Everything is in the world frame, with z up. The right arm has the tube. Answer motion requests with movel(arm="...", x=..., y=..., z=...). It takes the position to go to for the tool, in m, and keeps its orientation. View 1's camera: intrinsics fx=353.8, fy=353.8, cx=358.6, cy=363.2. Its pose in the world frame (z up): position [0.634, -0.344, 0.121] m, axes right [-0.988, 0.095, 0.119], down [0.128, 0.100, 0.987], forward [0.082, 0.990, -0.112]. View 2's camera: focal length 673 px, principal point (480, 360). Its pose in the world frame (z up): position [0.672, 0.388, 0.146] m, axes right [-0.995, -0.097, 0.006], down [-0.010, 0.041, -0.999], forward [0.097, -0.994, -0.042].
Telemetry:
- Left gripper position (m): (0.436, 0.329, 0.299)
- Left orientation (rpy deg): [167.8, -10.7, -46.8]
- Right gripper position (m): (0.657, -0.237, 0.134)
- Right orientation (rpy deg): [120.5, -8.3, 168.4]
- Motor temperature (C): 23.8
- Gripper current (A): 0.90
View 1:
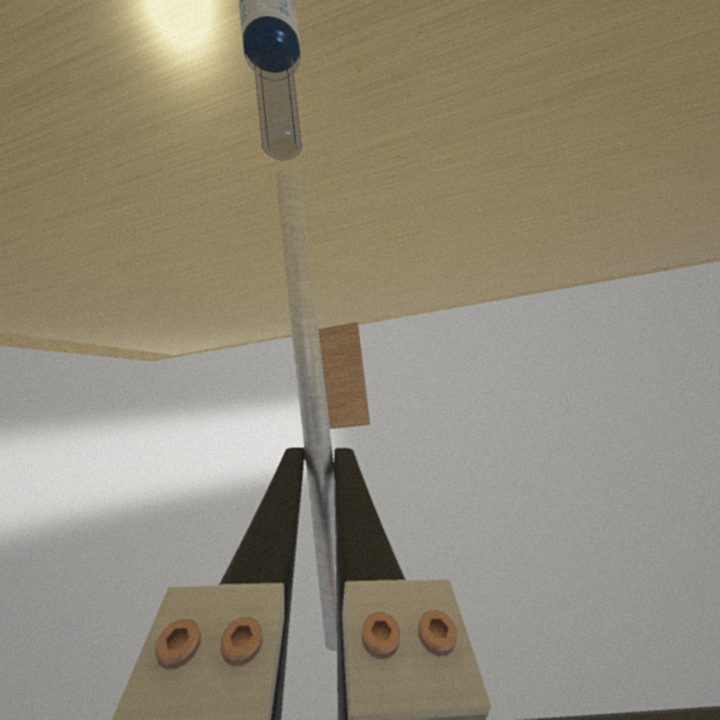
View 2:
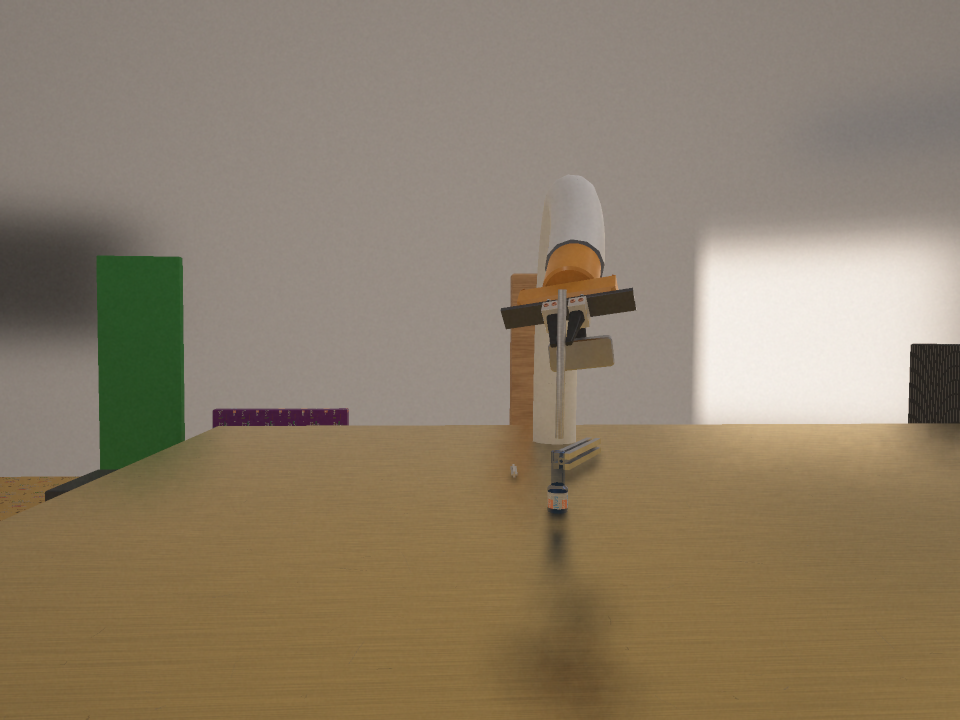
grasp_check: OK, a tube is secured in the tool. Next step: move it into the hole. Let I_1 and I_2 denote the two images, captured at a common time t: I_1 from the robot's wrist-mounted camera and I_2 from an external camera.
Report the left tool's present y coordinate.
0.329

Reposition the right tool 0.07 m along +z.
movel(arm="right", x=0.657, y=-0.237, z=0.204)

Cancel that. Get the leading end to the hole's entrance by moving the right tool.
movel(arm="right", x=0.658, y=-0.235, z=0.122)
